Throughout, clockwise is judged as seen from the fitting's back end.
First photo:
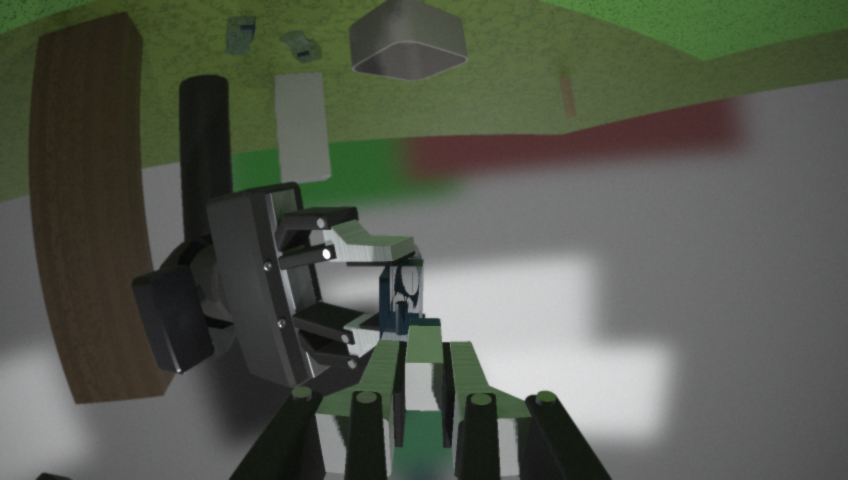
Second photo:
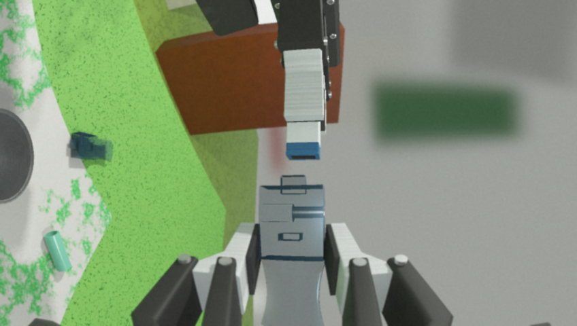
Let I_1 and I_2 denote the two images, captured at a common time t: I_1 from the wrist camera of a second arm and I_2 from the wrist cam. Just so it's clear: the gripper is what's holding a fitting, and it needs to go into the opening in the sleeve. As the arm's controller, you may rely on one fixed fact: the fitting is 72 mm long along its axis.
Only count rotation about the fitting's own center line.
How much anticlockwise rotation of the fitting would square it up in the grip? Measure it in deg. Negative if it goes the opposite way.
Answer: -10
